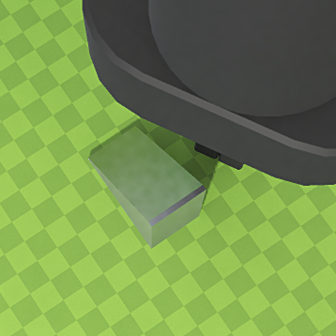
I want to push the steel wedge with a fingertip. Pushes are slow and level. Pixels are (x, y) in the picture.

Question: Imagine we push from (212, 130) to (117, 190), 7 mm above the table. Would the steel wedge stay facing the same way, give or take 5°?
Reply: No.
